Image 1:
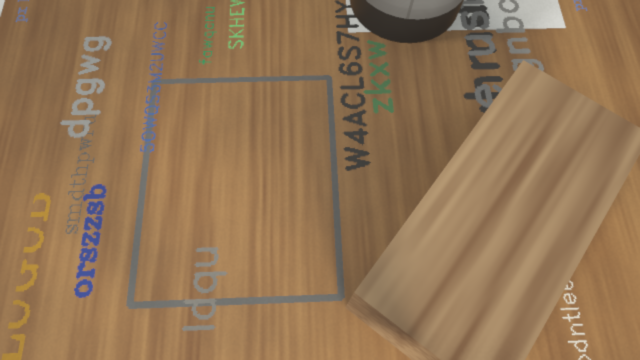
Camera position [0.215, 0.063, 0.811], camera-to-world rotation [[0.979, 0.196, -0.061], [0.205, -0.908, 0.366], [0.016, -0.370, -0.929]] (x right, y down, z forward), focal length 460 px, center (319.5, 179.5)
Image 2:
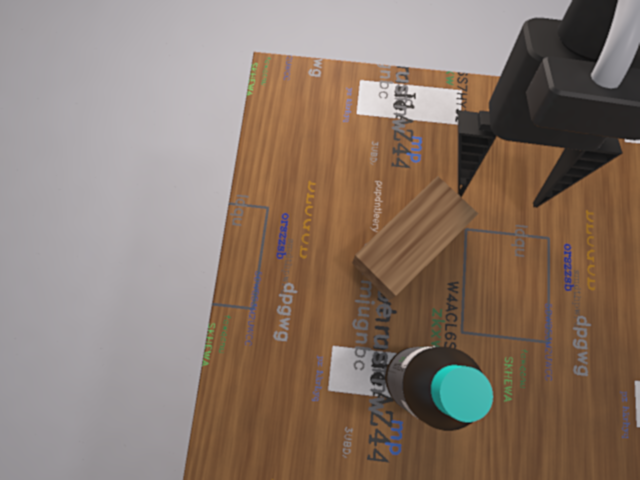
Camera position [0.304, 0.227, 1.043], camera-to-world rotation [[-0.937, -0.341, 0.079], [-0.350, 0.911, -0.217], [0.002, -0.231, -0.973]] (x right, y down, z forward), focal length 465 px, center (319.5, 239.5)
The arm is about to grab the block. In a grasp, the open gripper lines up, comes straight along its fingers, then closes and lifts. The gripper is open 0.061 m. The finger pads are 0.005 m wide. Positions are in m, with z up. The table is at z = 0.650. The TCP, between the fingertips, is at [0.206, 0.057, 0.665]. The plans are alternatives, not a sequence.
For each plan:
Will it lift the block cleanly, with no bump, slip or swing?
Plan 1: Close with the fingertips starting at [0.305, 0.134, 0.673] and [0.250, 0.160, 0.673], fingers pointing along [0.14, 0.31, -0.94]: Yes.
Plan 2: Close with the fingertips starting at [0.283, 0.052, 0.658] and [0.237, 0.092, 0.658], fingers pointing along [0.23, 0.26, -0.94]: No.
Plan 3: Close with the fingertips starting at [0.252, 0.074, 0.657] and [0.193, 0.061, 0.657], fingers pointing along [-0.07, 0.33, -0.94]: No.
